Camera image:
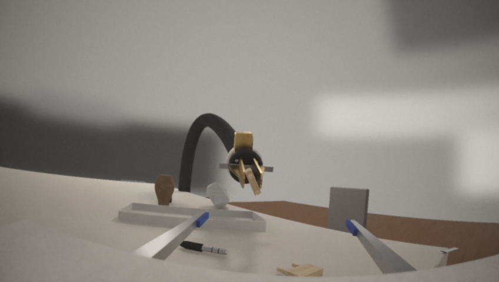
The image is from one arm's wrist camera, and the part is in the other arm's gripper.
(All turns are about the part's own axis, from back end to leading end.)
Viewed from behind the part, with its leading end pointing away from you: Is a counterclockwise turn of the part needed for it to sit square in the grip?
Yes
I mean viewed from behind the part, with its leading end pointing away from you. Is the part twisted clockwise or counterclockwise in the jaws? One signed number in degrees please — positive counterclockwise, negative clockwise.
-27
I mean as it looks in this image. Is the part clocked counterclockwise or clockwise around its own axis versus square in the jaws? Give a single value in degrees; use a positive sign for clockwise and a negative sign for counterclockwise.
-27
